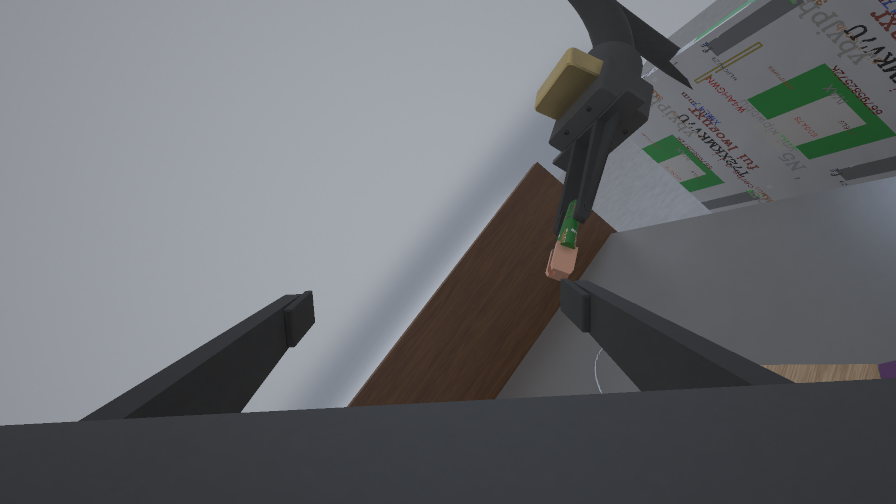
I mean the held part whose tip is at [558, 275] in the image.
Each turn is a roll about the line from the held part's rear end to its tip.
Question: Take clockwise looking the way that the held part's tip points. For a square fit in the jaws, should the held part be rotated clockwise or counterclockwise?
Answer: counterclockwise

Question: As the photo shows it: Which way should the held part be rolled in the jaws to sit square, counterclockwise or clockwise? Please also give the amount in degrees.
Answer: clockwise, 15.7 degrees
